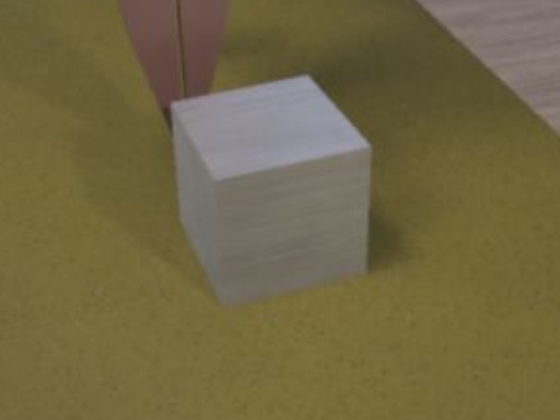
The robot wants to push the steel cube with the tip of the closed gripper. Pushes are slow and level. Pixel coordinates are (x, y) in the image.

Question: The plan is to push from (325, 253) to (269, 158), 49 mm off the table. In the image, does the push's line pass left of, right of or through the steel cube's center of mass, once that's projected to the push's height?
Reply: Through it

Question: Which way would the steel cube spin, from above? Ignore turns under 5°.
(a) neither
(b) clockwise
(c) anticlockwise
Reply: a
